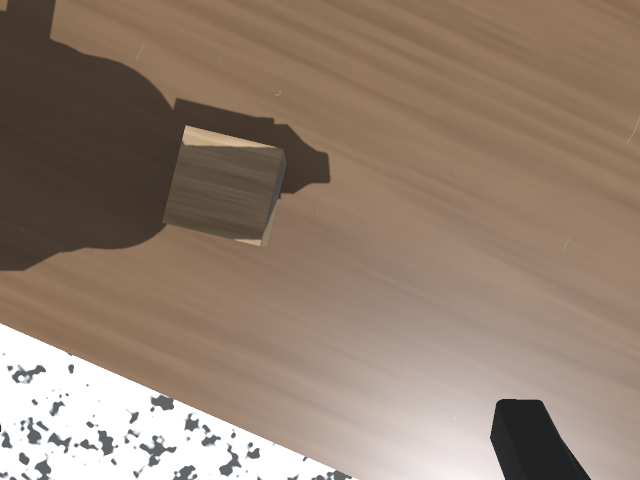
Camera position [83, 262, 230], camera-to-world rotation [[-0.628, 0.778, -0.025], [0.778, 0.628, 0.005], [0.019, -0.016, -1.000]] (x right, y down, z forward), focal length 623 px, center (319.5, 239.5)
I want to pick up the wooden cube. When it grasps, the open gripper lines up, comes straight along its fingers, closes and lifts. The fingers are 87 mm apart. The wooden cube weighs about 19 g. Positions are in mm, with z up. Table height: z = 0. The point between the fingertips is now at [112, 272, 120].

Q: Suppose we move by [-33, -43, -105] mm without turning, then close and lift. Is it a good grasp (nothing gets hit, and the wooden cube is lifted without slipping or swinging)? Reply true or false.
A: true
